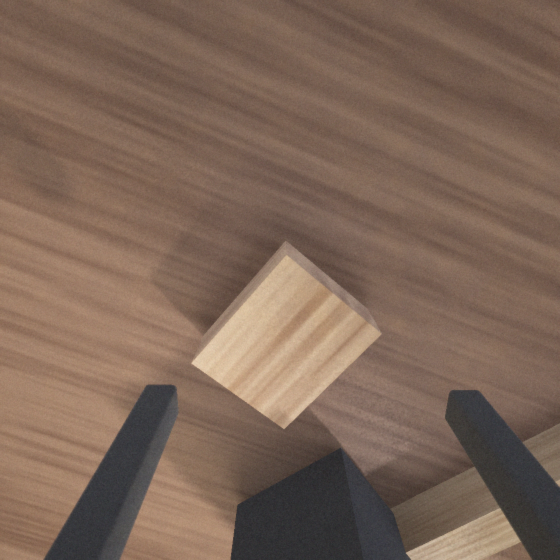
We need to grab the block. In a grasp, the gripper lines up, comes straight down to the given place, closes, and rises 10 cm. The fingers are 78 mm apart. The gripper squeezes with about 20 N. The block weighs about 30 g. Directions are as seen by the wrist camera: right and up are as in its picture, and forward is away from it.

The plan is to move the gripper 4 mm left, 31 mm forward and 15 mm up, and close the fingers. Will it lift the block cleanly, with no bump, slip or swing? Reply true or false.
true

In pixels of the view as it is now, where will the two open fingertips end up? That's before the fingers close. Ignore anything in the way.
(188, 332) and (399, 336)
